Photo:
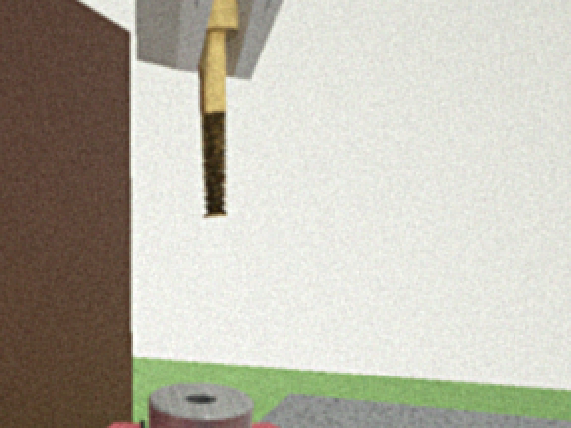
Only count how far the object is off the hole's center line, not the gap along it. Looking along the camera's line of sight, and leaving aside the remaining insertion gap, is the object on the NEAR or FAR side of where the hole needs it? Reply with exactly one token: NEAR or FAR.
FAR
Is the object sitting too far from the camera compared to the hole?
Yes
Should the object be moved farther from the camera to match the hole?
No
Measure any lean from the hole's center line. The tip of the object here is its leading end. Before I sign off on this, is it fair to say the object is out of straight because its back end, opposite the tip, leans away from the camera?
Yes
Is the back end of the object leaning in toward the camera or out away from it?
away
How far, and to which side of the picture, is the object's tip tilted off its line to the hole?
5° to the right
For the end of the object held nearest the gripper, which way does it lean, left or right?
left
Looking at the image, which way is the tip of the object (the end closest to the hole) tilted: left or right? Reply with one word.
right
